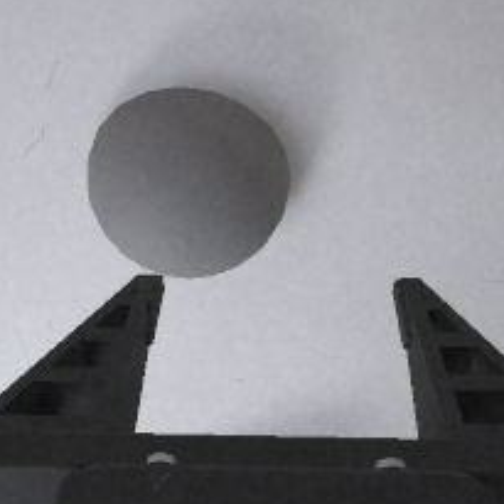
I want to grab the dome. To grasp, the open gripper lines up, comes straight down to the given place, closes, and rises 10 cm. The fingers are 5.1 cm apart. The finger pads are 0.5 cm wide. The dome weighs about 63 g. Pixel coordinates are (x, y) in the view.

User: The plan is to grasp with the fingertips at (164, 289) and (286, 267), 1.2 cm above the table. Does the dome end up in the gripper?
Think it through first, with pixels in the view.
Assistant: Way in: clear.
Between the pads: nothing. They close 0.5 cm to the side of it.
Answer: No
